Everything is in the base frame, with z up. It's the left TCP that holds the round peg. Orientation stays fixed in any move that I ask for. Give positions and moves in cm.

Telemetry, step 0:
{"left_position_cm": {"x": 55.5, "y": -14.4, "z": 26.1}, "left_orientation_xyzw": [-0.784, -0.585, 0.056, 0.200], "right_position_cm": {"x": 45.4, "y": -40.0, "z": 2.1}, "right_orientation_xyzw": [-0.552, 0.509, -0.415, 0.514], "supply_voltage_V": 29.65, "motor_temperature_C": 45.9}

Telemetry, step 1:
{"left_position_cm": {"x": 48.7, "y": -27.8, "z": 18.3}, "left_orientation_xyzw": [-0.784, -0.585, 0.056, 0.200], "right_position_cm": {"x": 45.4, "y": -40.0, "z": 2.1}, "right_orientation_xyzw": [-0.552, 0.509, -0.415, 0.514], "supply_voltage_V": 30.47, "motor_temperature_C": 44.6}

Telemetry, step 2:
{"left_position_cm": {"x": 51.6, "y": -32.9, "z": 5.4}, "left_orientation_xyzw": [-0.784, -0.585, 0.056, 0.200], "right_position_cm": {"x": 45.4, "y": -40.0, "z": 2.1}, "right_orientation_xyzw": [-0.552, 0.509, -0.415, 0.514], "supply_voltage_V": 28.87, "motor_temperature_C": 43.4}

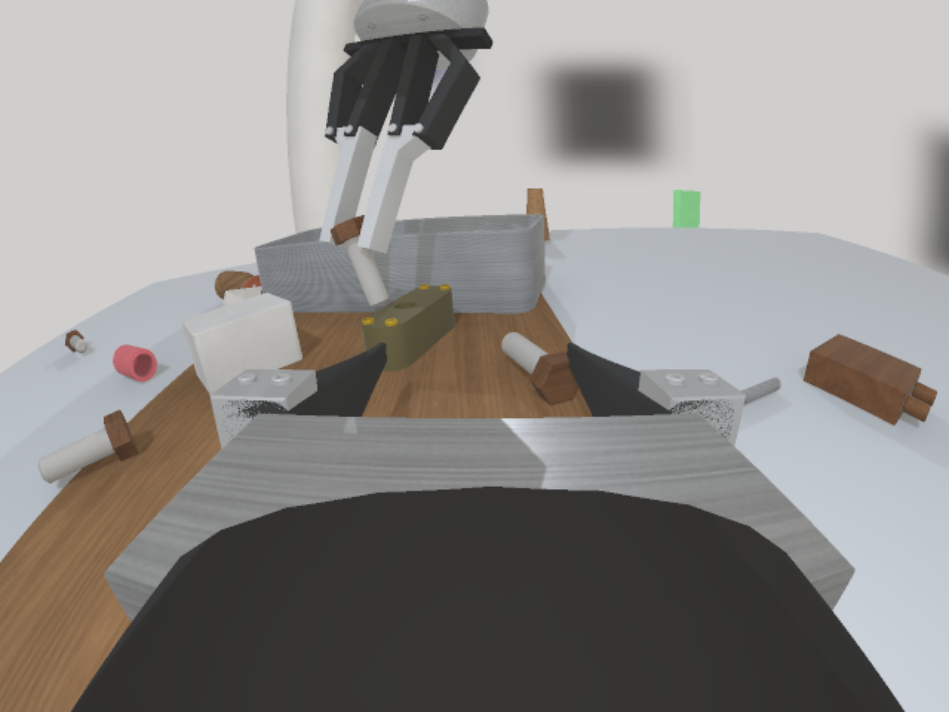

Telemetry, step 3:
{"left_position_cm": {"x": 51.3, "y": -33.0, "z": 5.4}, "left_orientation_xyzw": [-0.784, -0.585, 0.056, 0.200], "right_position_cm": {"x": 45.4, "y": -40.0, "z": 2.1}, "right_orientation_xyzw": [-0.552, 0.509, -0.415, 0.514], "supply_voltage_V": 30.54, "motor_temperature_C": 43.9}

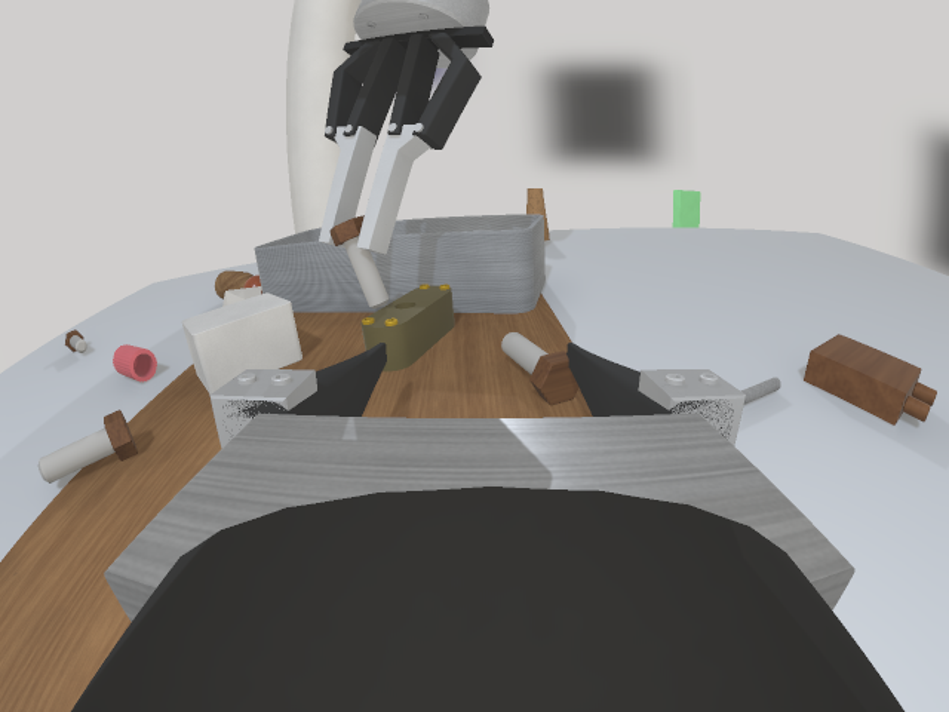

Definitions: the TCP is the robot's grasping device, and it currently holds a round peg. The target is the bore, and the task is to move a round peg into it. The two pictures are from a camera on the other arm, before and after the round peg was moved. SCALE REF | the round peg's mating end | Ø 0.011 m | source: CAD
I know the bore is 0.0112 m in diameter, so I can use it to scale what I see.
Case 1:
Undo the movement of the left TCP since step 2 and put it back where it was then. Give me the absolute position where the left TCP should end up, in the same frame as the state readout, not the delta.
{"x": 51.6, "y": -32.9, "z": 5.4}

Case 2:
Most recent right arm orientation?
[-0.552, 0.509, -0.415, 0.514]
